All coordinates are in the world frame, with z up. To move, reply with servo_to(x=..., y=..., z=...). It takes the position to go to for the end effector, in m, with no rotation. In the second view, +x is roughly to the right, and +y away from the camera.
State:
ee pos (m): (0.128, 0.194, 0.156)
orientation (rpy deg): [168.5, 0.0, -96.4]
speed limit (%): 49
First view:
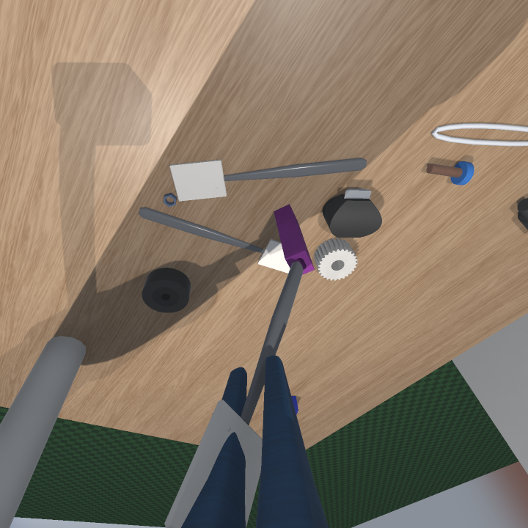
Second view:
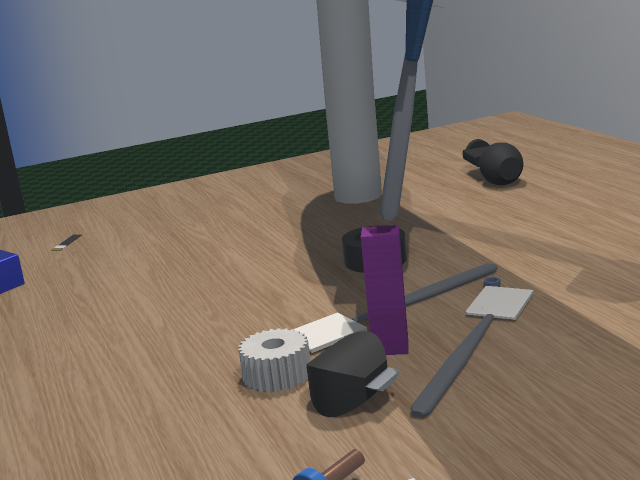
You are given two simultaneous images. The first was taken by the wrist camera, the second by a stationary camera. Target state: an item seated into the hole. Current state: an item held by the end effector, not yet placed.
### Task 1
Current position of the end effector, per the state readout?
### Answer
(0.128, 0.194, 0.156)
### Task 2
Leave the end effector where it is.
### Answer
servo_to(x=0.128, y=0.194, z=0.156)
